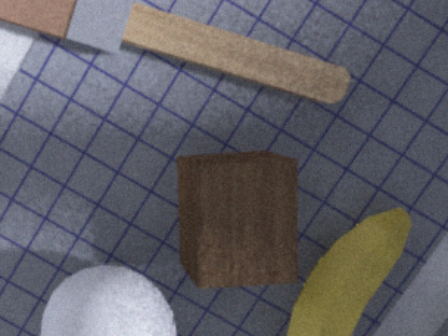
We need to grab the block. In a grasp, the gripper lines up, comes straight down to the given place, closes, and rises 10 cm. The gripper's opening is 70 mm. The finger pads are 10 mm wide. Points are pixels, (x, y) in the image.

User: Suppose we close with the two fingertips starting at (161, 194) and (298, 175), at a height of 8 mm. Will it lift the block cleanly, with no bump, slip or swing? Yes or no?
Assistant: Yes
